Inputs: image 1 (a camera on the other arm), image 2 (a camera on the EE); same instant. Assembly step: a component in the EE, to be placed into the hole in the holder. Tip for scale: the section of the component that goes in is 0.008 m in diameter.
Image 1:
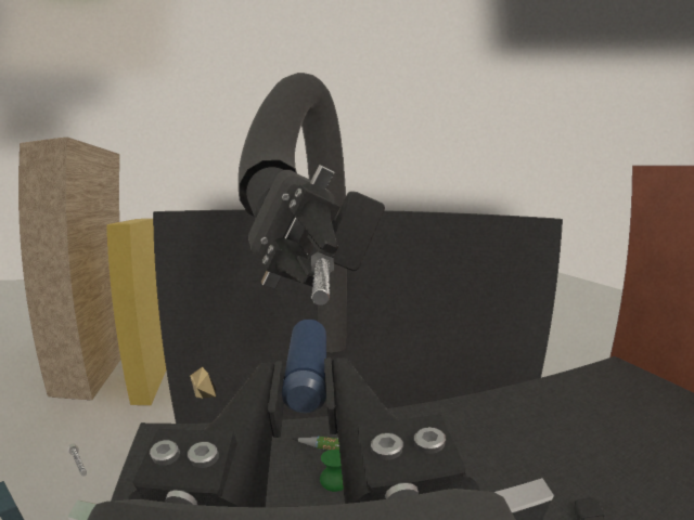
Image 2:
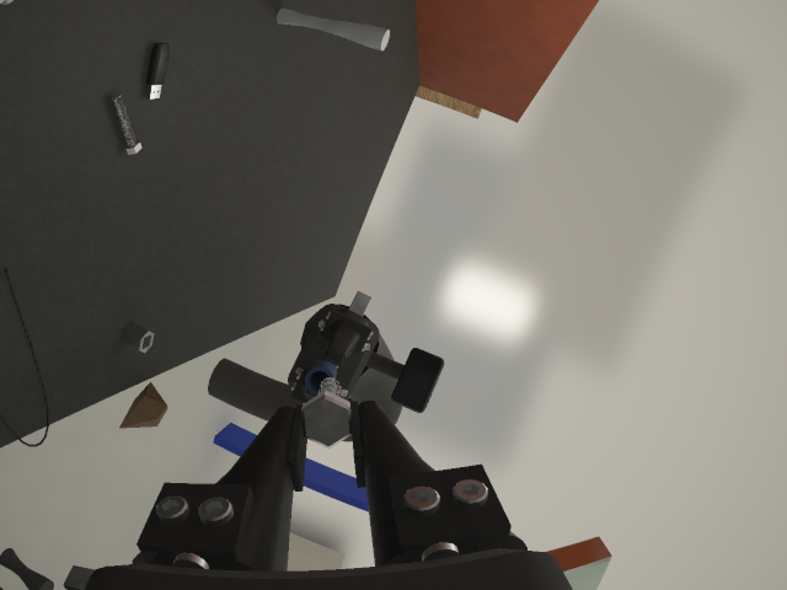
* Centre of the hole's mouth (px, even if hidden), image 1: (309, 334)
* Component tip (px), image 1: (320, 297)
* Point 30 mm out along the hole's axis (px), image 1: (311, 304)
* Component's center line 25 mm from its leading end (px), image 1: (321, 278)
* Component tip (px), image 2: (330, 387)
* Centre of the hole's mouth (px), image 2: (319, 381)
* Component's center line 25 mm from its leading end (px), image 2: (329, 400)
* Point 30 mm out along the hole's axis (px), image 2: (313, 393)
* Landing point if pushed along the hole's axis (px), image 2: (333, 377)
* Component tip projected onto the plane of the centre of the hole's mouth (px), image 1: (319, 323)
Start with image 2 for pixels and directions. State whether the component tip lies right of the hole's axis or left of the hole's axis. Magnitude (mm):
6.0 mm right
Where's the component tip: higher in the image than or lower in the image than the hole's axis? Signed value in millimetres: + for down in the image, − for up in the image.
-1.8
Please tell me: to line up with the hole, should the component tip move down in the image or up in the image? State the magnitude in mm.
1.8 mm down
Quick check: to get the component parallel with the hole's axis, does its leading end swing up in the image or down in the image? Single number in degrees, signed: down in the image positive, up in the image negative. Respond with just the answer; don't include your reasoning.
0
